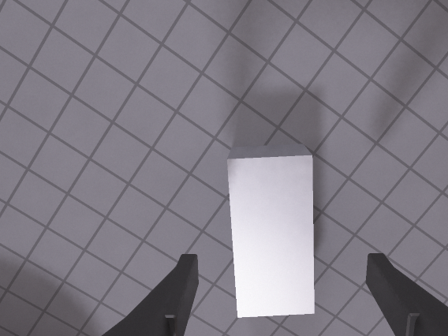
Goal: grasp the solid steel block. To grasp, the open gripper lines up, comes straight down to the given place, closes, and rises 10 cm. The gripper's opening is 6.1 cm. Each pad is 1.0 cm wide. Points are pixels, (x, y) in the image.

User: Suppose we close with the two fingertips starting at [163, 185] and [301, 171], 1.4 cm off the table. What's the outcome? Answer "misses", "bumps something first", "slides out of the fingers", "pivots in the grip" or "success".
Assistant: bumps something first
